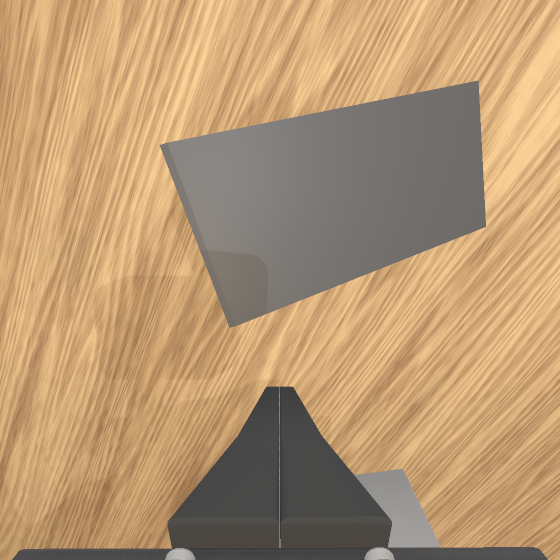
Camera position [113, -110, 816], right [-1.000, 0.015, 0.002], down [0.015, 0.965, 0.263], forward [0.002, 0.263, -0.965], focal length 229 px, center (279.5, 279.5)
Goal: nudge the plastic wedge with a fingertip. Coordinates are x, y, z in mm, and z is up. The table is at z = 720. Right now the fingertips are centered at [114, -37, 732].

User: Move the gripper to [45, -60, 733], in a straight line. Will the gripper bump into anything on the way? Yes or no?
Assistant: No

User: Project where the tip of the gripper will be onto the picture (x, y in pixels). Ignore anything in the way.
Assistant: [446, 341]

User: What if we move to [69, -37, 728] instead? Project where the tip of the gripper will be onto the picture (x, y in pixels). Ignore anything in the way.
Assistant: [378, 382]
